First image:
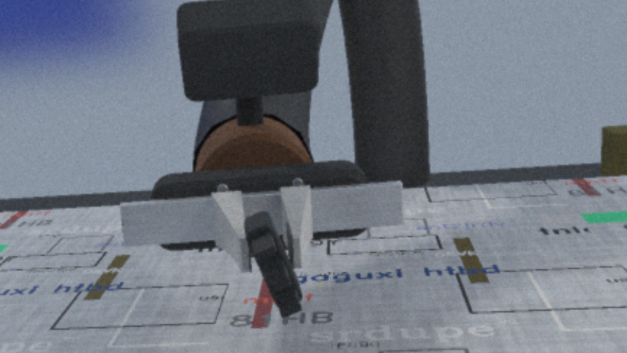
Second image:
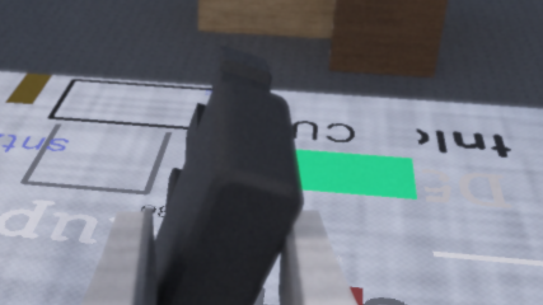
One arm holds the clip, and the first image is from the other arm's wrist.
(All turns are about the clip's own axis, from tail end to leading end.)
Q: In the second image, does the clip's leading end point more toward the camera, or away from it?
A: Away

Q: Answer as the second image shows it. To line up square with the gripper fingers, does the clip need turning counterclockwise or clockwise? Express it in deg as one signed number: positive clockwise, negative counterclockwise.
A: -19

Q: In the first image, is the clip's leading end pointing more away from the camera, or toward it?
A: Toward

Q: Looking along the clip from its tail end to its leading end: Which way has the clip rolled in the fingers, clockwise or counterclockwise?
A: Clockwise
